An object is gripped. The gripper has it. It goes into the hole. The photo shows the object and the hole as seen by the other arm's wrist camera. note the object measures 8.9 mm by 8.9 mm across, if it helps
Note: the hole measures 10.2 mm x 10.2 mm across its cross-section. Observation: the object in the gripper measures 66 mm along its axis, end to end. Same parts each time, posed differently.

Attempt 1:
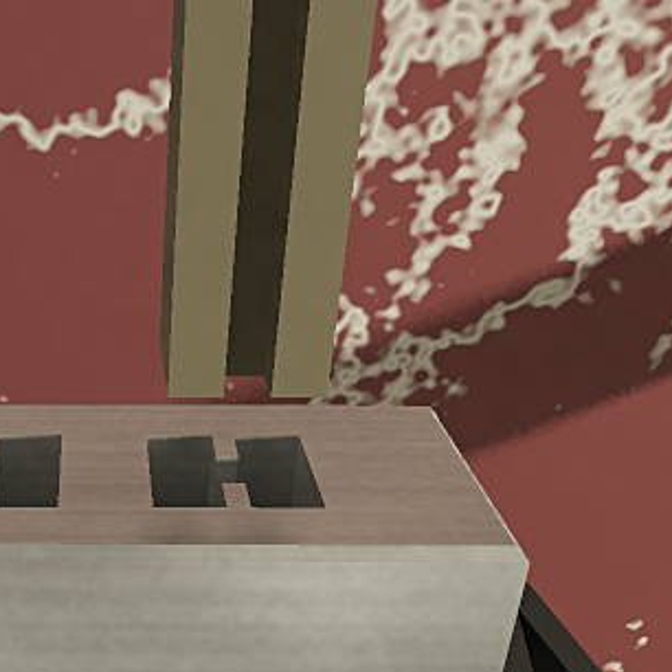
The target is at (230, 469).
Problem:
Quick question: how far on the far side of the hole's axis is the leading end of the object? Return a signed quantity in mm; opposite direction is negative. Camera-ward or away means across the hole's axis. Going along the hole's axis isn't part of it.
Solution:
0.0
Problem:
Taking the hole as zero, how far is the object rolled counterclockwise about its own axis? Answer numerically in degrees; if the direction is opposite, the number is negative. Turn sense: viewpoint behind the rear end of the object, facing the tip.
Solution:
0
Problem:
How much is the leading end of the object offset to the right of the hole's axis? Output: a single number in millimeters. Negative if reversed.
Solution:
0.0

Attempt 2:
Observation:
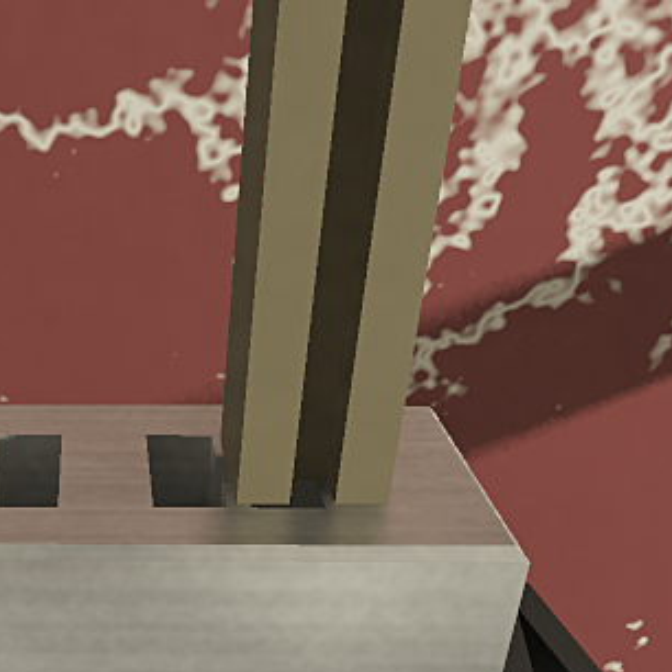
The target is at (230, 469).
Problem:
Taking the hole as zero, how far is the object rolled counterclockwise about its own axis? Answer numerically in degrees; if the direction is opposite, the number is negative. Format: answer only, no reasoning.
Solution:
+1
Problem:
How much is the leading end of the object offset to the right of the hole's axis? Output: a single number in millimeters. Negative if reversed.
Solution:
+4.3

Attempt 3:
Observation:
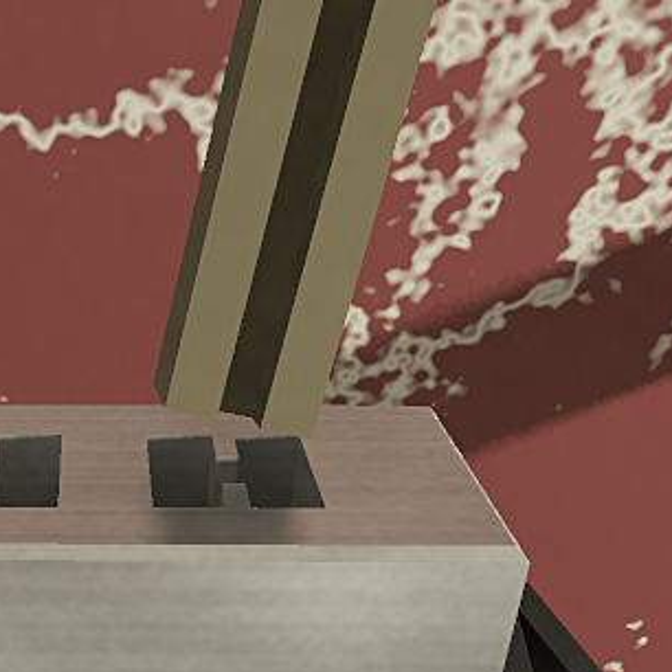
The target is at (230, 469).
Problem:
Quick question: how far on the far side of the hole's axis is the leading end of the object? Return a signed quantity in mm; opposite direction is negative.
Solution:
+1.7
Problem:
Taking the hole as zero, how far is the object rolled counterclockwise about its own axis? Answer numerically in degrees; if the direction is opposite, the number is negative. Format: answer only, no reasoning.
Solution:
0
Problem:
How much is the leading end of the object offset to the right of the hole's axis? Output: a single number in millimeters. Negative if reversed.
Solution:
-0.4

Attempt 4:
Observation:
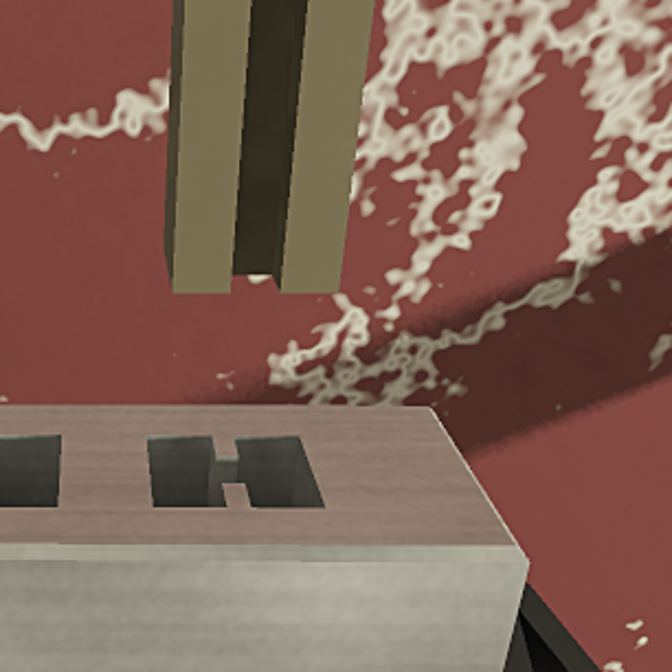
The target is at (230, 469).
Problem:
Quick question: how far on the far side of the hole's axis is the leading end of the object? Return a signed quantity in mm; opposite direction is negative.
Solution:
+0.5
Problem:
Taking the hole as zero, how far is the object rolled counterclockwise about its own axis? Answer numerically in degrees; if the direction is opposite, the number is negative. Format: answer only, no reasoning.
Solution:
0
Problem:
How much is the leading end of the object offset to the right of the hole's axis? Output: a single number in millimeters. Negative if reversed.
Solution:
-0.1

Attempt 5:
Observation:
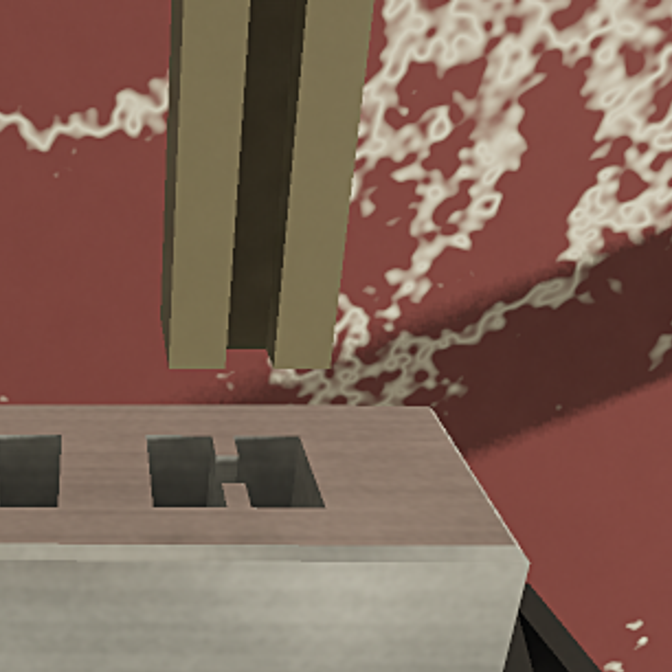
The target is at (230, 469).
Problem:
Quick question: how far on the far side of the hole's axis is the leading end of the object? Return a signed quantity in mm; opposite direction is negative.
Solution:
0.0
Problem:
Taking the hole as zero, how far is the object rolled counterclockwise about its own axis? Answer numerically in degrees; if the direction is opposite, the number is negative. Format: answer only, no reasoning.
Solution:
0
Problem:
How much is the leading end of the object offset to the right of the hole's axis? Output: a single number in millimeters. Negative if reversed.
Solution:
0.0

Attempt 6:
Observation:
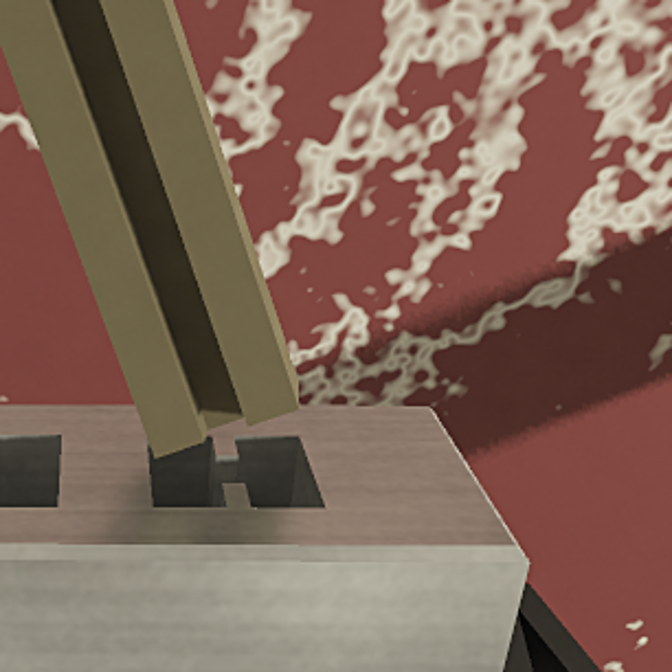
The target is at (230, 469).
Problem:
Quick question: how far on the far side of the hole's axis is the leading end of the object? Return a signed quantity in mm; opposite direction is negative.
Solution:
+1.5
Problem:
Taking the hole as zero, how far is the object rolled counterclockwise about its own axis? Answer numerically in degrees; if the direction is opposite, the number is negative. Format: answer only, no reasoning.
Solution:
-7
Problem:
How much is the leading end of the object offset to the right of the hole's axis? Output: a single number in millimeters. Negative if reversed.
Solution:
-0.3

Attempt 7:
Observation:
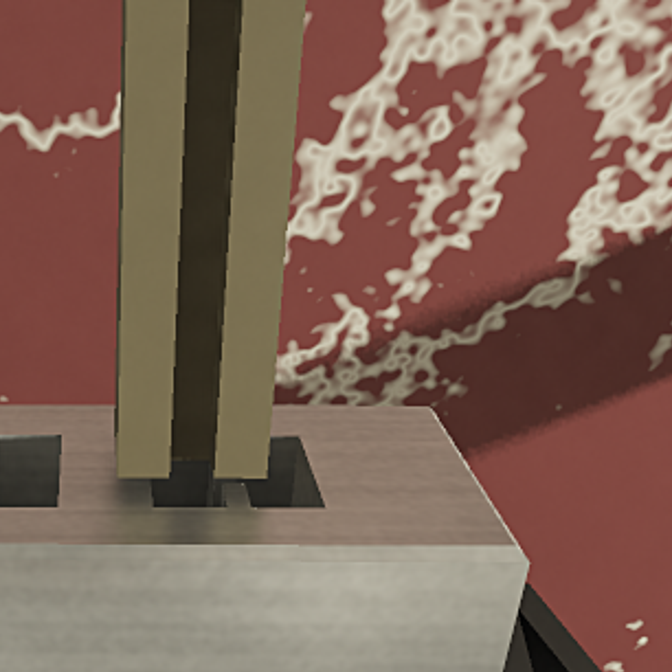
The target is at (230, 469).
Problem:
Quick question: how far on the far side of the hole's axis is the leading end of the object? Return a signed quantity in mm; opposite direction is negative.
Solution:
+0.7
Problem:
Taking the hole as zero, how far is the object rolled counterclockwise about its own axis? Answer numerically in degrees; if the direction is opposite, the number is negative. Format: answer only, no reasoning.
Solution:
0
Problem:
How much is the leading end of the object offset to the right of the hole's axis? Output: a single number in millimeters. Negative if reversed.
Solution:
-2.8

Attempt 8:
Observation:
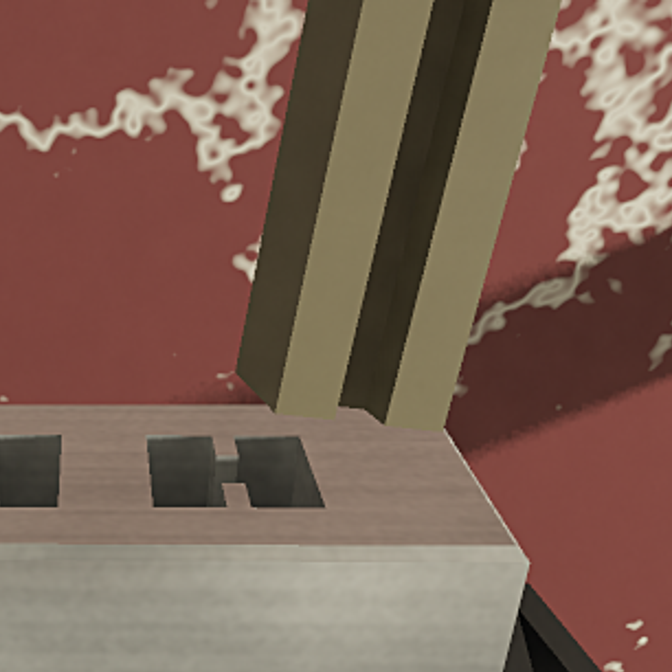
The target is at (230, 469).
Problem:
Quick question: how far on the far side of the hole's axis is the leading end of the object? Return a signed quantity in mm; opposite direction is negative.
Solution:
-5.6
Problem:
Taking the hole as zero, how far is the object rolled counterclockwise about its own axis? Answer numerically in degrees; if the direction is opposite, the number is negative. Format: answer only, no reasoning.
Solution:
+6
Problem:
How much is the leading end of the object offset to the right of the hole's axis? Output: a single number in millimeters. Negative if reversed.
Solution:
+5.4
